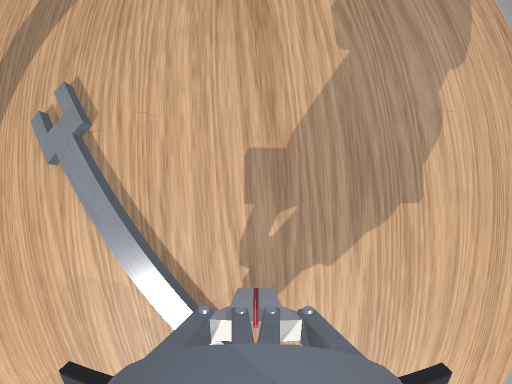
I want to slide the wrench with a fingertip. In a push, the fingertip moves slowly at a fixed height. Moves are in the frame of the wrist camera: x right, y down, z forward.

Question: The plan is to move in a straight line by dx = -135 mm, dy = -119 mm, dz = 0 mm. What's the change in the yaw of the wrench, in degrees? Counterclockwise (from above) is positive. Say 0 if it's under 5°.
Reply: 10

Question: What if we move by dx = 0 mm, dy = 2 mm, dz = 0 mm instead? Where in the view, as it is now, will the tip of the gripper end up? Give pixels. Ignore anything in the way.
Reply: (255, 299)

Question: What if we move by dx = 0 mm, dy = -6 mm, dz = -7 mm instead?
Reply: (255, 291)

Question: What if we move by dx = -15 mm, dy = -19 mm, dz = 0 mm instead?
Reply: (226, 262)

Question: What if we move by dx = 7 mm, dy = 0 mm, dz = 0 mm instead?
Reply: (268, 296)
